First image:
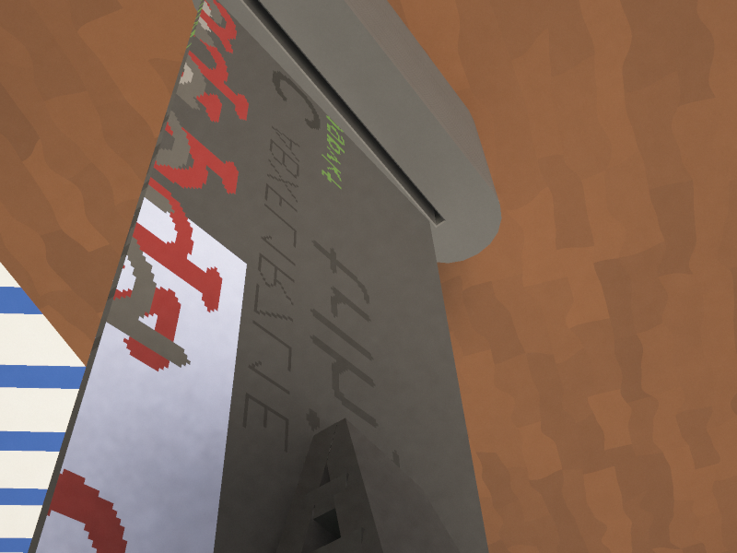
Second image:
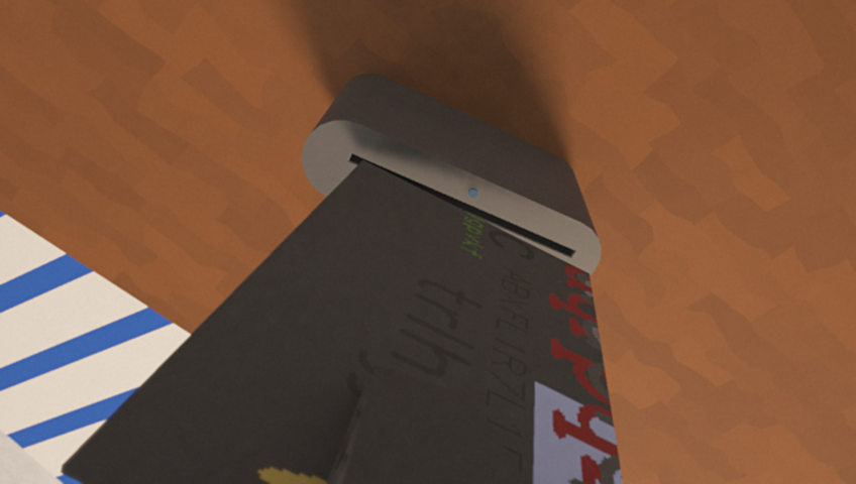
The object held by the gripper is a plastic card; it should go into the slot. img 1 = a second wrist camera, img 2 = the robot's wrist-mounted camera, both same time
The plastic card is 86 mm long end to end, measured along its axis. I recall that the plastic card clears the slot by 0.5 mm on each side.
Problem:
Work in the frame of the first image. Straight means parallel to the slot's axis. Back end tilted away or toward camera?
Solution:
away

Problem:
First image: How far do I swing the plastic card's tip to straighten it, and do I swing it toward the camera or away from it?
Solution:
7.7°, away from the camera

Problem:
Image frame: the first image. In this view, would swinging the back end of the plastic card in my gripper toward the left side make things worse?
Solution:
No

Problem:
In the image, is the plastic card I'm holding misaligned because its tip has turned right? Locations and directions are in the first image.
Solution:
No

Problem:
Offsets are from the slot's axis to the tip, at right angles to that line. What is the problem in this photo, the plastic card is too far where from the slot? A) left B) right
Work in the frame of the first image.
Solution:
A

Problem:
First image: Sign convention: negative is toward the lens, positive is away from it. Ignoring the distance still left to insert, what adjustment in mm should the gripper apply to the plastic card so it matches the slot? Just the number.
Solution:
0.6

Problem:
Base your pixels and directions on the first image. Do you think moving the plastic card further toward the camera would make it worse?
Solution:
Yes
